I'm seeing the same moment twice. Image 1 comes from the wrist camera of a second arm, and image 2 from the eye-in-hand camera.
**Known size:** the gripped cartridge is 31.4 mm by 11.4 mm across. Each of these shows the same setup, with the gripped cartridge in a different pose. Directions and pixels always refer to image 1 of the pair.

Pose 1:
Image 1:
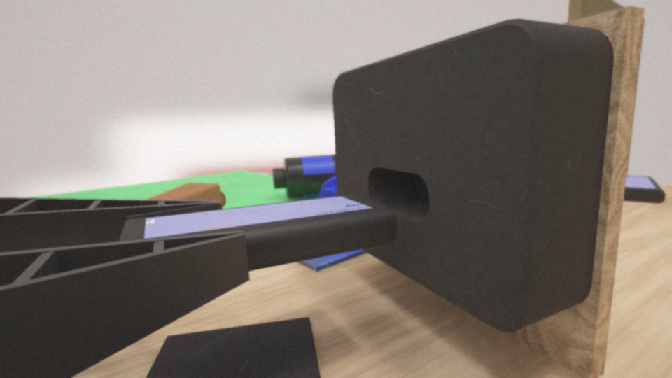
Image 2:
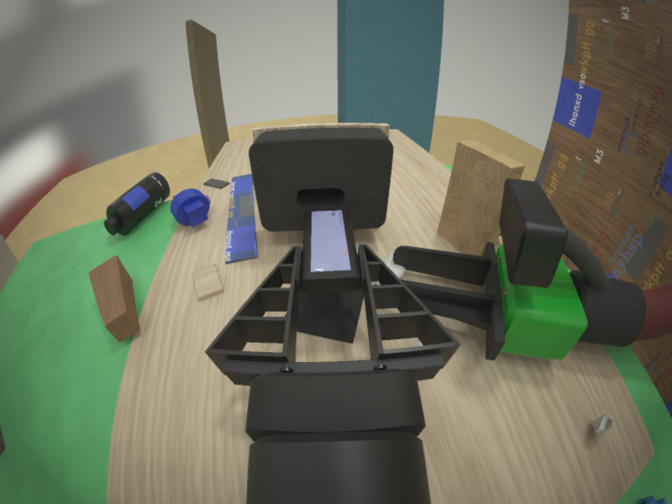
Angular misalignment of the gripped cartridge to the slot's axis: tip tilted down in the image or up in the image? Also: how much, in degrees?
Down, 1.6°

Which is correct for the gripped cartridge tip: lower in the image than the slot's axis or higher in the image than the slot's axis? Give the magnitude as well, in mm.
Lower, 7 mm

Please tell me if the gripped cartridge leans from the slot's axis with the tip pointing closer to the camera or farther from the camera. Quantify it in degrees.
Farther, 1.6°

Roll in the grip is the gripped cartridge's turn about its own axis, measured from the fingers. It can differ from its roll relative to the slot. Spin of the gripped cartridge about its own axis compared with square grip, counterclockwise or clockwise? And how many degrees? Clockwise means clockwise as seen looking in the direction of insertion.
0.0°

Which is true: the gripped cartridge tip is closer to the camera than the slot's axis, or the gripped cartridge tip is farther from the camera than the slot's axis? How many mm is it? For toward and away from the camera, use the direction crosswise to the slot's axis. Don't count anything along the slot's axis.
Closer, 2 mm

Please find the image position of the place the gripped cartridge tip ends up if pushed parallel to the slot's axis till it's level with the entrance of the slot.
[402, 211]

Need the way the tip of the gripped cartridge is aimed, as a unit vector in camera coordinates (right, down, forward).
[0.89, -0.09, 0.45]

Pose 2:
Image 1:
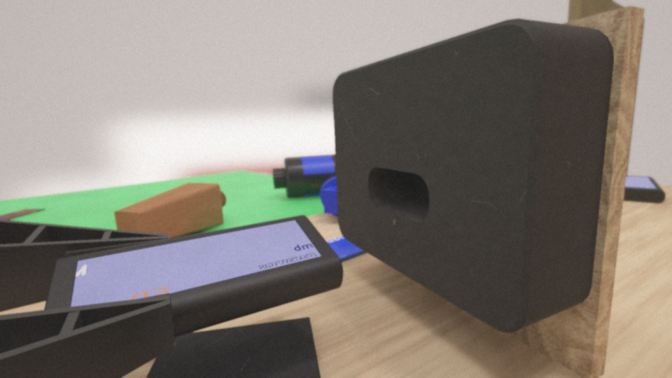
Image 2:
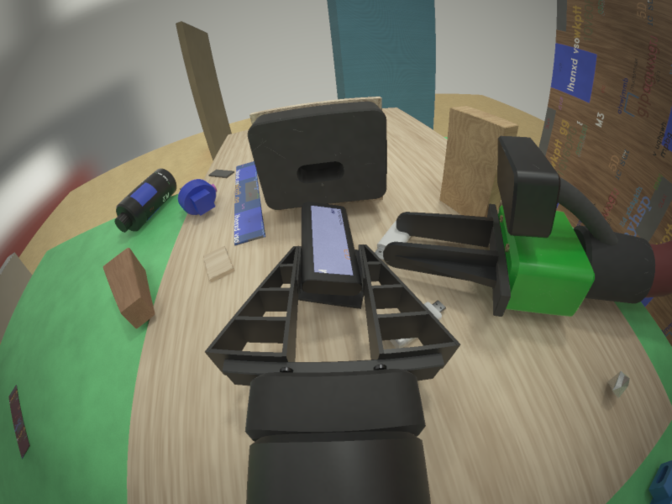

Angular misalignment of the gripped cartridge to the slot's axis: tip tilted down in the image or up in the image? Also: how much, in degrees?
Up, 1.1°

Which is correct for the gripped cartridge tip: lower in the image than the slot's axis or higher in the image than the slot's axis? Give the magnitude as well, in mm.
Lower, 14 mm

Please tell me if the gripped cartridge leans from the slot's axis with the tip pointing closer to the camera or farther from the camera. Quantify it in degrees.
Farther, 2.0°

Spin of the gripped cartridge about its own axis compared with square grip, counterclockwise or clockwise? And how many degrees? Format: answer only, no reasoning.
Clockwise, 13.1°

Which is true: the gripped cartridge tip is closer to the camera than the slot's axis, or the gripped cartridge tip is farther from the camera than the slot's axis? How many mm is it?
Farther, 4 mm

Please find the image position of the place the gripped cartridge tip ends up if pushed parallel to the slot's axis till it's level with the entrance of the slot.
[395, 232]

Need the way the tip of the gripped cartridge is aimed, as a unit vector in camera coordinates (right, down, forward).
[0.88, -0.13, 0.46]

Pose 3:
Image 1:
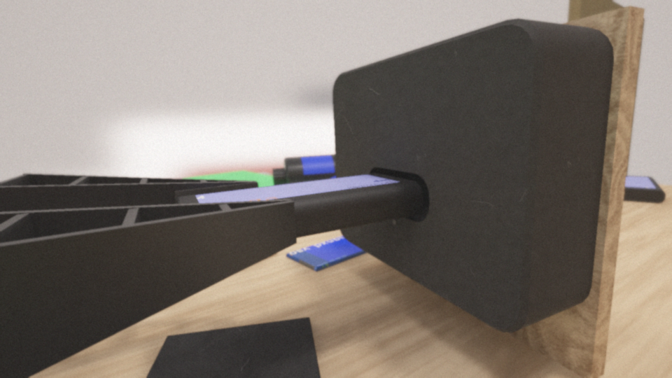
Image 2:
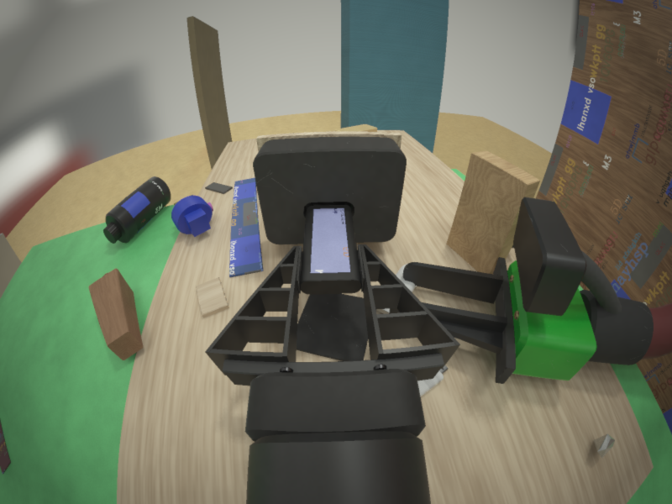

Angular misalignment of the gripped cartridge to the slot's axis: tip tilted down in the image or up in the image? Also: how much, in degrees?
0.0°

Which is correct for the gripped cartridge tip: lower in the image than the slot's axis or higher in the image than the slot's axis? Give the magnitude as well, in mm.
0 mm

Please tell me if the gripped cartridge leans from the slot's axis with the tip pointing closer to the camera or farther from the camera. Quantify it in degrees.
0.0°

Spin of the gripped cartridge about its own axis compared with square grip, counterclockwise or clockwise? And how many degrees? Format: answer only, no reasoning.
0.0°

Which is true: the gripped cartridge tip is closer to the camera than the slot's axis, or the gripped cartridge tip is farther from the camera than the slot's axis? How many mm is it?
0 mm

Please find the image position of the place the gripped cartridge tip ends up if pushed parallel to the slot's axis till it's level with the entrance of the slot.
[394, 192]

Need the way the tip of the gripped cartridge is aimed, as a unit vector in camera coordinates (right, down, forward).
[0.90, -0.12, 0.43]

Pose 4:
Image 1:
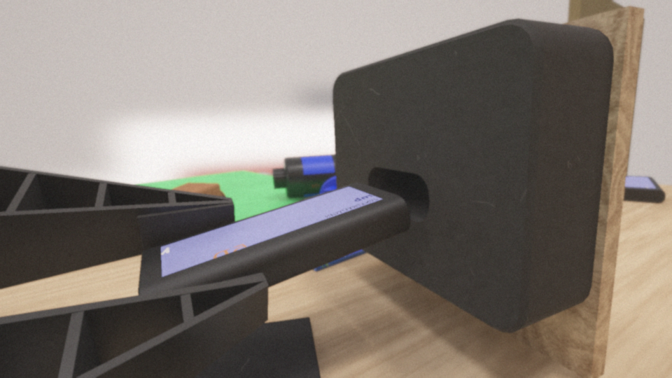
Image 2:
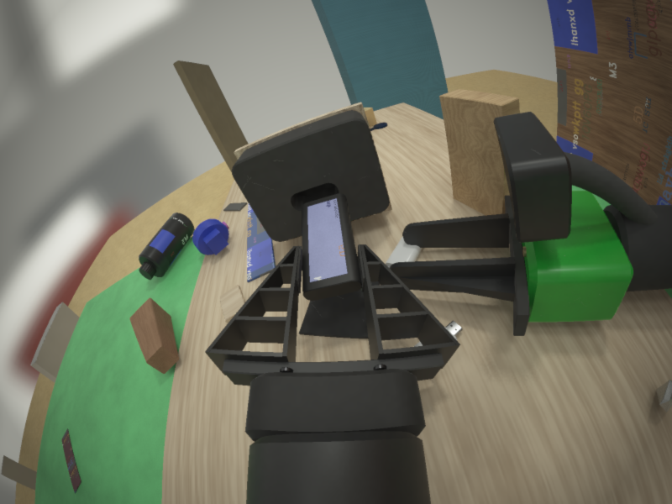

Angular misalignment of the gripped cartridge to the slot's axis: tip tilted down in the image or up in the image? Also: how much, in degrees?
Up, 9.1°

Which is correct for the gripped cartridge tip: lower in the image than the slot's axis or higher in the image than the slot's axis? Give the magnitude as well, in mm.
Lower, 3 mm

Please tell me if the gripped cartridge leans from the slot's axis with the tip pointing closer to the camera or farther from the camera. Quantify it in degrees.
Closer, 2.3°

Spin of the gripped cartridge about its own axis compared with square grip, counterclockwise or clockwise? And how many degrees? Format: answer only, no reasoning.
Counterclockwise, 16.2°

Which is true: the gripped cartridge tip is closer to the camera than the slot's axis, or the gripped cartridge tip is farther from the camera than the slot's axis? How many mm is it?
Closer, 6 mm

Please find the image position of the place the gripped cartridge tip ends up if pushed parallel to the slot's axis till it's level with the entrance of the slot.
[406, 200]

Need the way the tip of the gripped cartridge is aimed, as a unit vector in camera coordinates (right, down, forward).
[0.88, -0.28, 0.39]

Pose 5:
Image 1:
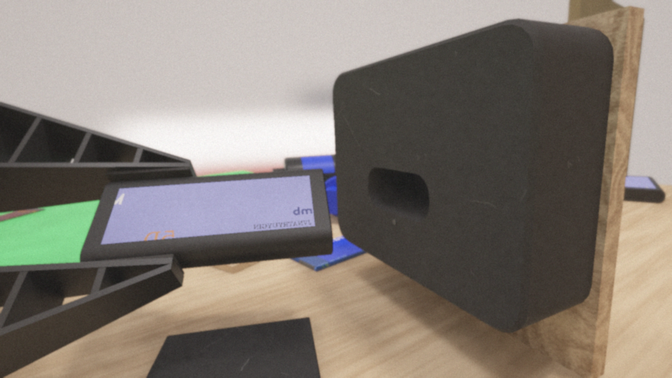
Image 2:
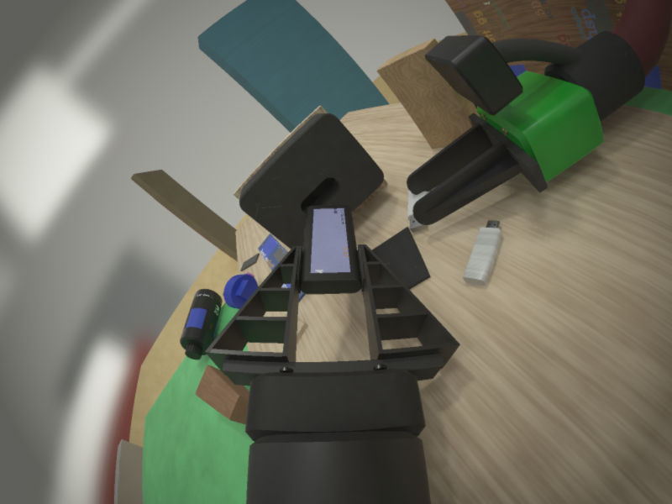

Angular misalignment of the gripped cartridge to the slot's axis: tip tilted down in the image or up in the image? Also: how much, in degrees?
Down, 4.3°

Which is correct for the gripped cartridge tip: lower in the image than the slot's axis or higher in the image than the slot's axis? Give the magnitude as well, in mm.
Lower, 2 mm

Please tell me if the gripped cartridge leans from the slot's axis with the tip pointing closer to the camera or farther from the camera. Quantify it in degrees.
Closer, 18.2°

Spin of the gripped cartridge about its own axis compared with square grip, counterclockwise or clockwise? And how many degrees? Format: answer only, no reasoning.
0.0°

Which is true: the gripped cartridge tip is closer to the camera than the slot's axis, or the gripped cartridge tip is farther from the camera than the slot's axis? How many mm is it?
Farther, 3 mm

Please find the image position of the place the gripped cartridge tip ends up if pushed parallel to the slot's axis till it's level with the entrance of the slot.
[391, 198]

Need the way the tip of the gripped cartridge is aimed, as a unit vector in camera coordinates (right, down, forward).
[0.99, -0.07, 0.12]

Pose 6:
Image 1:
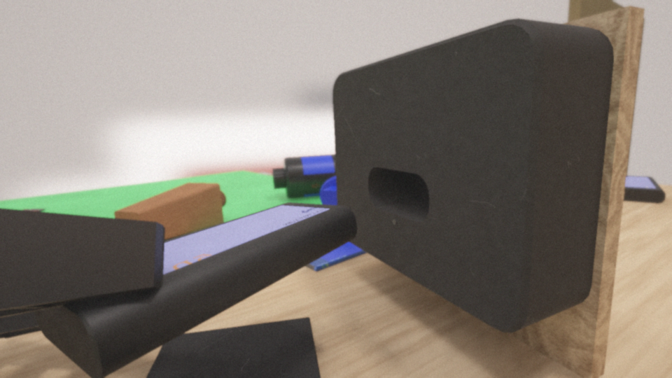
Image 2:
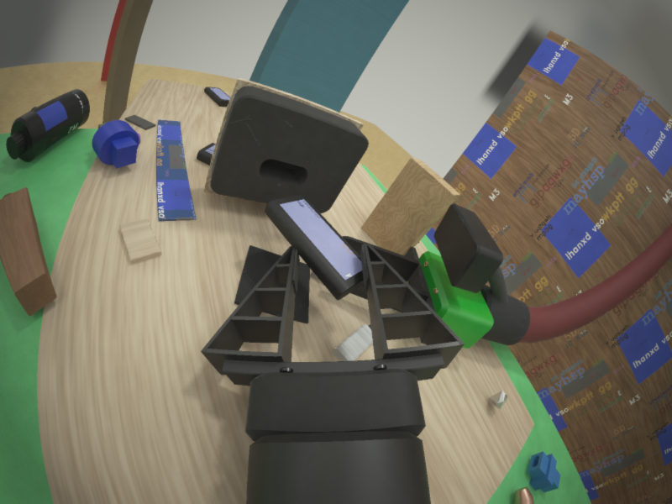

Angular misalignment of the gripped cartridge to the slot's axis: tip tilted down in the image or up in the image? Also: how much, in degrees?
Up, 8.0°

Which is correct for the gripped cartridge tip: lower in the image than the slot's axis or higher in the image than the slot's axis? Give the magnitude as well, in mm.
Lower, 5 mm

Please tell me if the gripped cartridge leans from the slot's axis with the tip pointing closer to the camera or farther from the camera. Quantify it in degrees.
Farther, 26.7°

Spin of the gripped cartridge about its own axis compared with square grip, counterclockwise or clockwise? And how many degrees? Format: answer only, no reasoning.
Clockwise, 34.0°

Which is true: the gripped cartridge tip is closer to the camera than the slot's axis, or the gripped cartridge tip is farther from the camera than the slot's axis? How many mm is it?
Farther, 3 mm

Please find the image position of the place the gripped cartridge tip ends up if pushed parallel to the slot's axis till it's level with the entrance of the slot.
[391, 207]

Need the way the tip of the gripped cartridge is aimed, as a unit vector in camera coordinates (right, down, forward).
[0.59, -0.19, 0.79]
